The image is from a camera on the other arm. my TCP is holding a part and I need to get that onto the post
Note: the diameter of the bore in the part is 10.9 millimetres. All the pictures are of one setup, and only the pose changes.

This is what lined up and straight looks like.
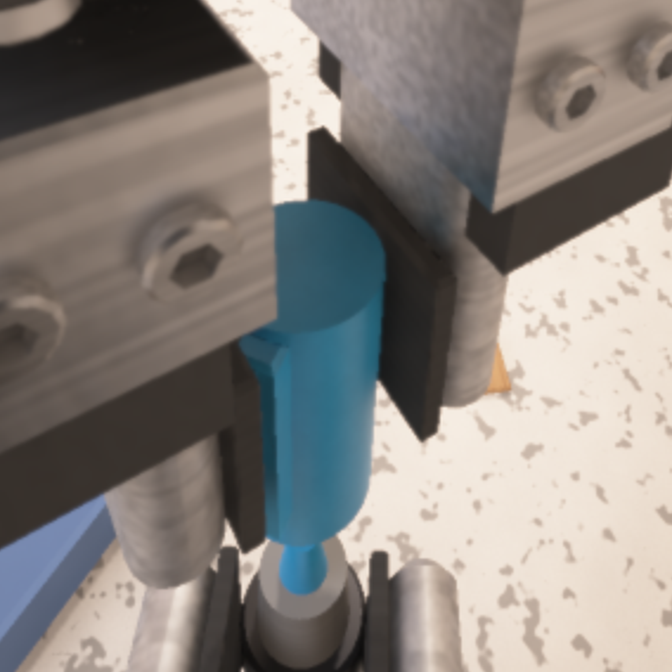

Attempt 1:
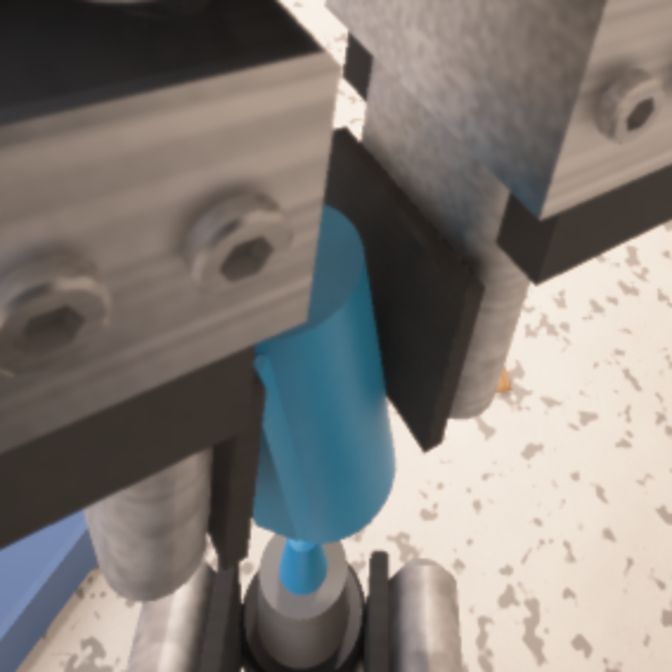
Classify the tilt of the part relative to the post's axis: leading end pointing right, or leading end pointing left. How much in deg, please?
8.2° right
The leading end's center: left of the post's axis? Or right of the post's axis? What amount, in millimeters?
2.3 mm right

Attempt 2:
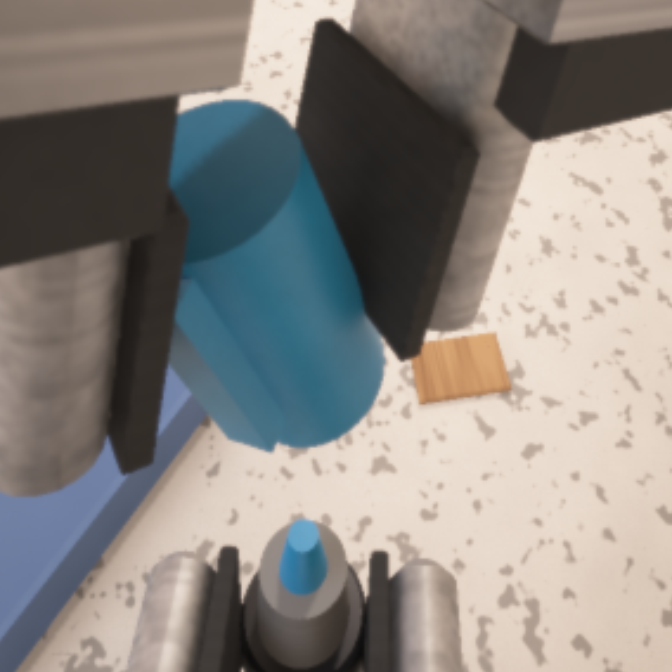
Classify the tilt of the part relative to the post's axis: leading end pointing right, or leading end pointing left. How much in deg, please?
14.7° right
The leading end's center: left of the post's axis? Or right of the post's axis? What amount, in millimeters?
1.0 mm right

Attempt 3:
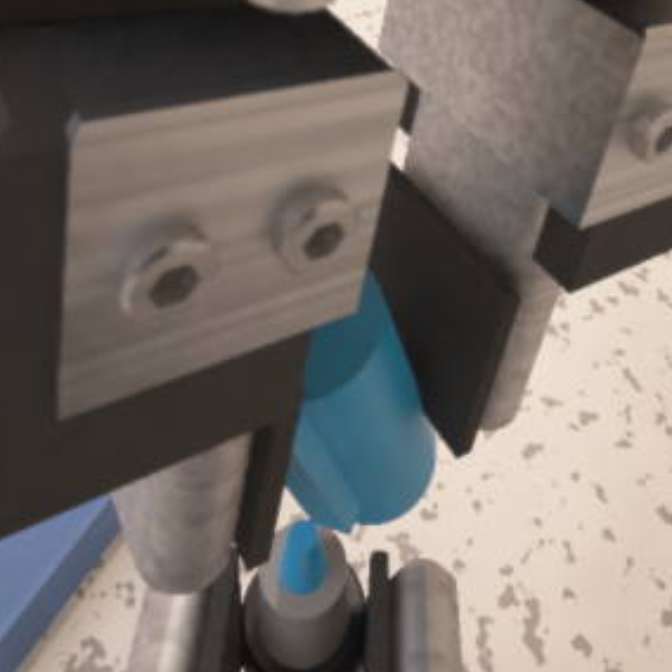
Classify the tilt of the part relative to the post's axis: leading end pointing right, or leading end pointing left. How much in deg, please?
13.8° right
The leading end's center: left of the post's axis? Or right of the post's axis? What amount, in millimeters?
7.1 mm right

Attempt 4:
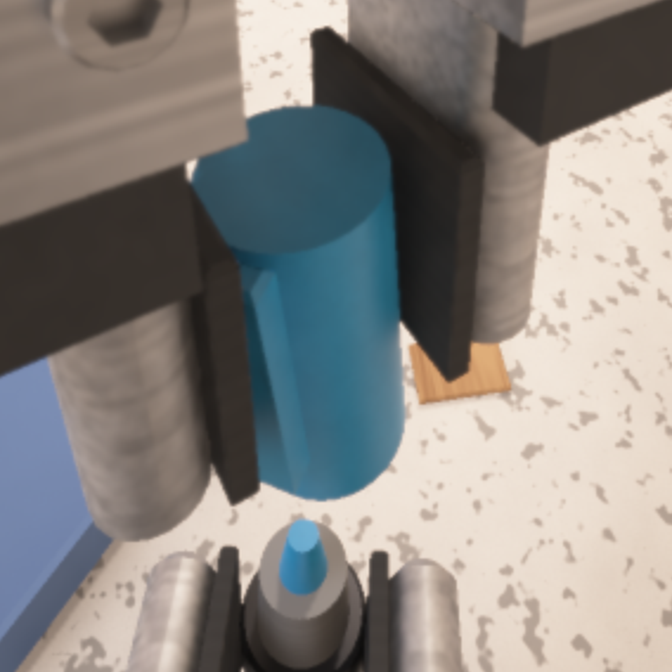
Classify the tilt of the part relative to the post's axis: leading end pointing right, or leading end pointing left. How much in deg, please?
5.6° right
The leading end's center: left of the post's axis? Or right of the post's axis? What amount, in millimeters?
2.2 mm right

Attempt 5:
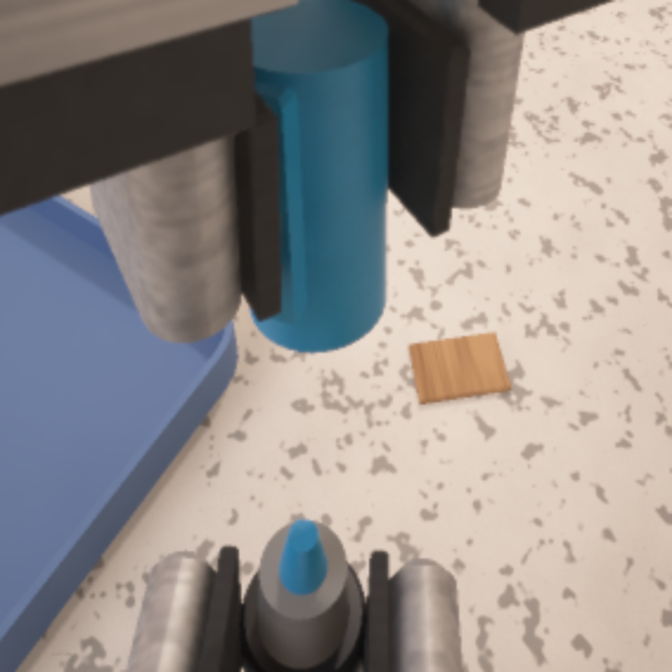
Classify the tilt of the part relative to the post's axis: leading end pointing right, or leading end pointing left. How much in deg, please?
2.1° right
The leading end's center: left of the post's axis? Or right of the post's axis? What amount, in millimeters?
1.4 mm right

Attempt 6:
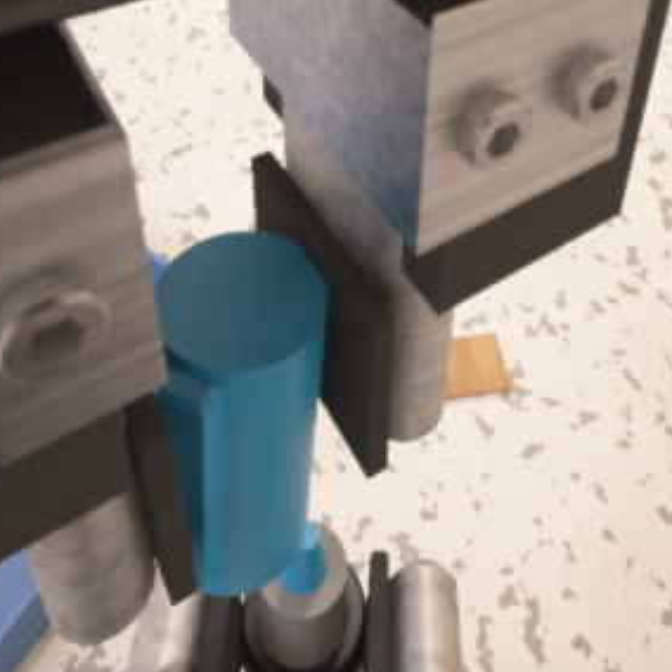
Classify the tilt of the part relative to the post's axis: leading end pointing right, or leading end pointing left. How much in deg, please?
3.2° left
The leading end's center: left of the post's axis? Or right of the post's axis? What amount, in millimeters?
6.2 mm left
